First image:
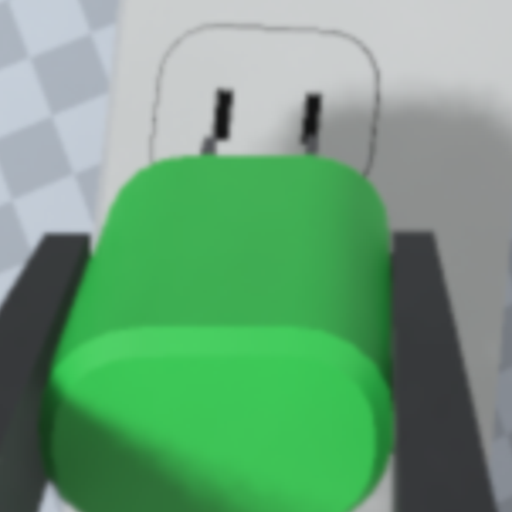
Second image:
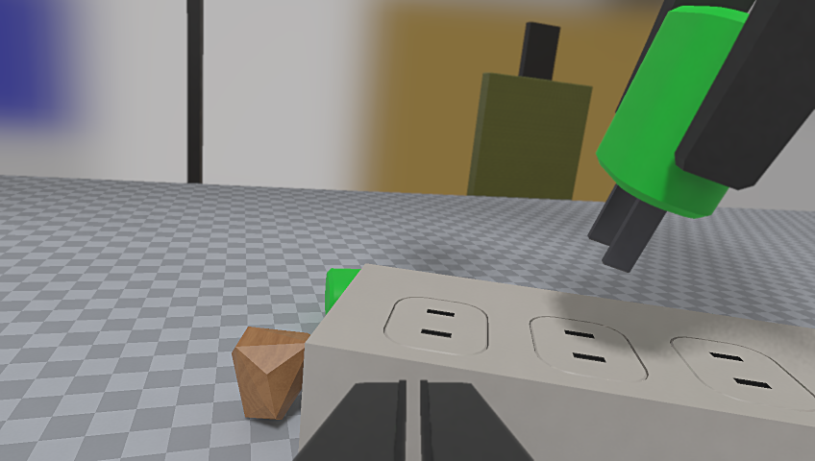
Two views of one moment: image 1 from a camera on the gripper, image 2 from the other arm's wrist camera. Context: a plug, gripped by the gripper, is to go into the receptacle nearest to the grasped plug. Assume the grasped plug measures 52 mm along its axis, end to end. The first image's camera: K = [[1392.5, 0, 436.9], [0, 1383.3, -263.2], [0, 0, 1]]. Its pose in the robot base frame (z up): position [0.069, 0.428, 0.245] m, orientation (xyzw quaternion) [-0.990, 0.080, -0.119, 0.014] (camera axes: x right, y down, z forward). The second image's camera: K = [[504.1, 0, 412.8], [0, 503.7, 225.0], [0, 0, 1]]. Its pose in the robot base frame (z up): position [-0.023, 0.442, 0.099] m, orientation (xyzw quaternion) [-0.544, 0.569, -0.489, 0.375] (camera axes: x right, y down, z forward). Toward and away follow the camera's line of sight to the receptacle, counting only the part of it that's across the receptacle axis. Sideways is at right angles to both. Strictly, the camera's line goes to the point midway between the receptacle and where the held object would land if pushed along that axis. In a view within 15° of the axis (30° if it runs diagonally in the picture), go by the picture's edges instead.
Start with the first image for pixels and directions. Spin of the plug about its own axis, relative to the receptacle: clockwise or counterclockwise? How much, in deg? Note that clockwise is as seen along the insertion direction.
Counterclockwise, 6°
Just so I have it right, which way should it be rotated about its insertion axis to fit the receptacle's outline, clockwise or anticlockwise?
Clockwise
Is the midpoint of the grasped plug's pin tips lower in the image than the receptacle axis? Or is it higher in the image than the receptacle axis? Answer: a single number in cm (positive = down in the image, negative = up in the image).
-0.04
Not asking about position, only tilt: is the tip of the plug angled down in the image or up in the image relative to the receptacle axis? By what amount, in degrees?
Up, 13°
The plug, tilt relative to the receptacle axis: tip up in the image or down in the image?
Up
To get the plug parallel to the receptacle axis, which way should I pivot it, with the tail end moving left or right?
Right
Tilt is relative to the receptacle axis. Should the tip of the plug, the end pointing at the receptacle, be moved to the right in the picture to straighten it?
No
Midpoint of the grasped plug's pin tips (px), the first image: [261, 158]
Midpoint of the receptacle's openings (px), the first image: [267, 116]
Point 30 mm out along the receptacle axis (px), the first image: [295, 171]
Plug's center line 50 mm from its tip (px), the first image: [217, 427]
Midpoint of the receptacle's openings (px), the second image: [583, 345]
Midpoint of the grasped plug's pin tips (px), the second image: [606, 254]
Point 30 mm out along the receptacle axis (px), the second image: [607, 229]
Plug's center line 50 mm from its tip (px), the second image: [733, 35]
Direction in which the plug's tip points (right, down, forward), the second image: [-0.32, 0.85, 0.41]
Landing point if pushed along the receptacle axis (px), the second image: [586, 351]
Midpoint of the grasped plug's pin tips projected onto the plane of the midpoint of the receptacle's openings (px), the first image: [242, 115]
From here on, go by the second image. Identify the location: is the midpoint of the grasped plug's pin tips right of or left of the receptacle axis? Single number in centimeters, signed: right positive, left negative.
0.09
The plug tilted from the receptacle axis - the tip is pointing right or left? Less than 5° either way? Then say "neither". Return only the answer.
Left
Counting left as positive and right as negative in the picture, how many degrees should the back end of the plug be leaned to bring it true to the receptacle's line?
16°
